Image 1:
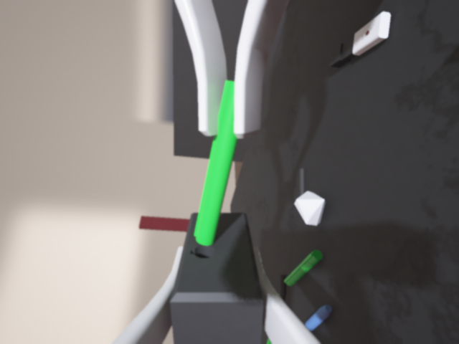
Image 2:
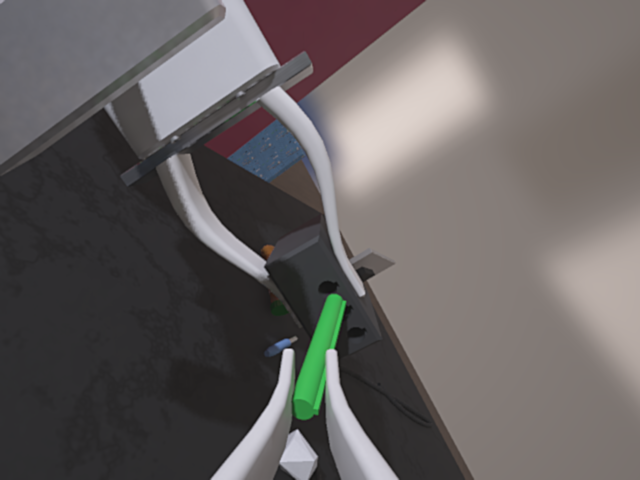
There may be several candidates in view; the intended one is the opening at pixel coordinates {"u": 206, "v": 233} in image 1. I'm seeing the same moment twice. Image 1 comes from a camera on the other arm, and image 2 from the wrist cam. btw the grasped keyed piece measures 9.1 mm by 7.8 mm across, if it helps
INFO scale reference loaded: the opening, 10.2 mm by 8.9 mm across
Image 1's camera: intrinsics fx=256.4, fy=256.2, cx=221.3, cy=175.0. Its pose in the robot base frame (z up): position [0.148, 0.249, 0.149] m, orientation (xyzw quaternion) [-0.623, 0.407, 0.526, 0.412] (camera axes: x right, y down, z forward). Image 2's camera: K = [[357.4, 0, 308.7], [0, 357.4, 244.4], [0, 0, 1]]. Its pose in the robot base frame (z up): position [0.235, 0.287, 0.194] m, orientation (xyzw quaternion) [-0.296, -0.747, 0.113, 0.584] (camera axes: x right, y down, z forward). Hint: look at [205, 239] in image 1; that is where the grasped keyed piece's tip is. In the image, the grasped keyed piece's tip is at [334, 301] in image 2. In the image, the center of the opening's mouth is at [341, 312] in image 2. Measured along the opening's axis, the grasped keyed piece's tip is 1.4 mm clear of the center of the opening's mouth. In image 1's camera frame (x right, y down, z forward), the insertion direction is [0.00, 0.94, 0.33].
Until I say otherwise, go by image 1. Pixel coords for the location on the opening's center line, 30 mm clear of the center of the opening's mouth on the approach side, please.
[205, 171]
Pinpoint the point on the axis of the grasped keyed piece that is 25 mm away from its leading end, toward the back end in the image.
[216, 186]
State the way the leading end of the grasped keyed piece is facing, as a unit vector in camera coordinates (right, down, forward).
[-0.21, 0.93, 0.31]
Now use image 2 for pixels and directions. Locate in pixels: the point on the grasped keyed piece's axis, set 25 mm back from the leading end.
[325, 332]
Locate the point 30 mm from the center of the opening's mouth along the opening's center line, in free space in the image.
[345, 346]
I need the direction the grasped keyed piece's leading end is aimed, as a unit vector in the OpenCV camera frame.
[0.22, -0.35, 0.91]
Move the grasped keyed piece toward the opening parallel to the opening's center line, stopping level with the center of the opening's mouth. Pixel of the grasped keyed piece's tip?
[334, 300]
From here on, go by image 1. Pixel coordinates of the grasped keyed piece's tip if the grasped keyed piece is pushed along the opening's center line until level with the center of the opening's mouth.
[205, 242]
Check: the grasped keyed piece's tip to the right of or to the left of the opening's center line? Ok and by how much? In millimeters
Left, 0.6 mm
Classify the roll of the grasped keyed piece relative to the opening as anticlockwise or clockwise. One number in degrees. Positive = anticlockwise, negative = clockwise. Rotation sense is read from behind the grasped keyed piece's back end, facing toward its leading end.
-31
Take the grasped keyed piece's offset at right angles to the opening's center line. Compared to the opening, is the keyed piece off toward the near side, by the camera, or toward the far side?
Toward the near side, 7.0 mm.
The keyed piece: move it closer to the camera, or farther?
Farther
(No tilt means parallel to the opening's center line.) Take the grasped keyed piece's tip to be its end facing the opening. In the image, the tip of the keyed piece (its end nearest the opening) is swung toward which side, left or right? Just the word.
left
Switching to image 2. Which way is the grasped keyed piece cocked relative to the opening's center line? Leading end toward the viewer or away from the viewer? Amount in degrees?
Toward, 6°
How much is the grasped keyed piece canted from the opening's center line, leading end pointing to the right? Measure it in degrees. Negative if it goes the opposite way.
11
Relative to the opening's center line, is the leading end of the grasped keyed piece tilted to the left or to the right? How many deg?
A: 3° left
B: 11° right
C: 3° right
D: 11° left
B
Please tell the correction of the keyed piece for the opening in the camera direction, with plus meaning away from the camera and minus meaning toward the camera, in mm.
+6.4 mm
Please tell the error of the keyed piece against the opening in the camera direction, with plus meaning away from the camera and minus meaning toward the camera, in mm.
-6.4 mm
